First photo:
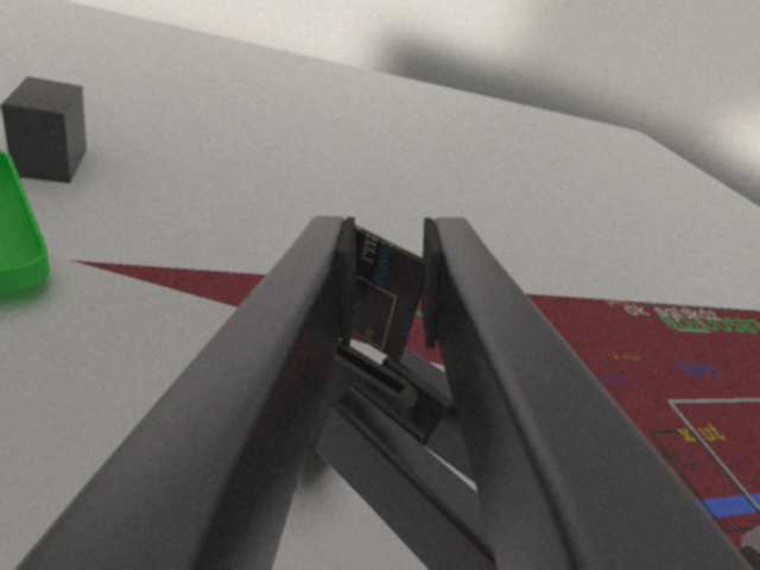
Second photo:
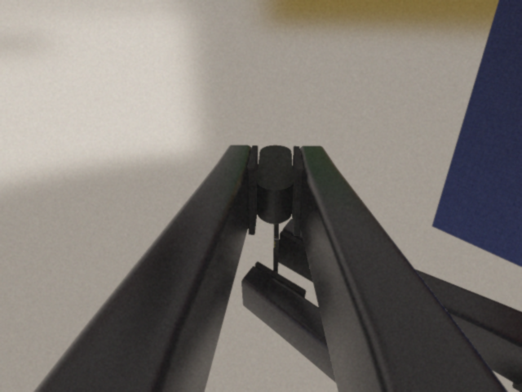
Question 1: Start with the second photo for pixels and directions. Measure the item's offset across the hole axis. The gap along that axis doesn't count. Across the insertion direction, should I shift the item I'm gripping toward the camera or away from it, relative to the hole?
I should shift it toward the camera.
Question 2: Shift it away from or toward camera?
Toward
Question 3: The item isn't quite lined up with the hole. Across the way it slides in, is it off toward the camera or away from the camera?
away
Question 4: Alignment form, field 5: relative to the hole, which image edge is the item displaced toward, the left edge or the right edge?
Right edge
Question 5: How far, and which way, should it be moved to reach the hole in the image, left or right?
0.9 mm left
